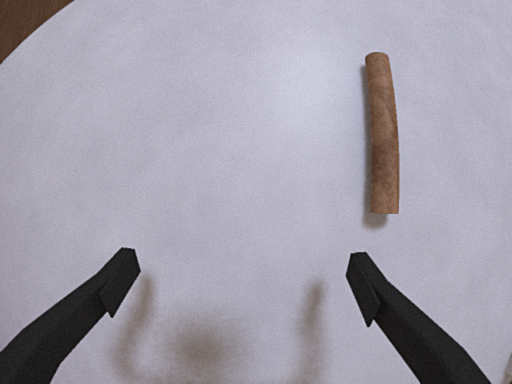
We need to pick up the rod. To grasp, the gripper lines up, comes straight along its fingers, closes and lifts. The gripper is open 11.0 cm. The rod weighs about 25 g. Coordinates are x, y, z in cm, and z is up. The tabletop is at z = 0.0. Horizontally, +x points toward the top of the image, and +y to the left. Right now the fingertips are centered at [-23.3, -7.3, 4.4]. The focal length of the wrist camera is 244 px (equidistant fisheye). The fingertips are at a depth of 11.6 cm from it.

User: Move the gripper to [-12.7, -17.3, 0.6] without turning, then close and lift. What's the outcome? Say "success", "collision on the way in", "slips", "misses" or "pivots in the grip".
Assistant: success
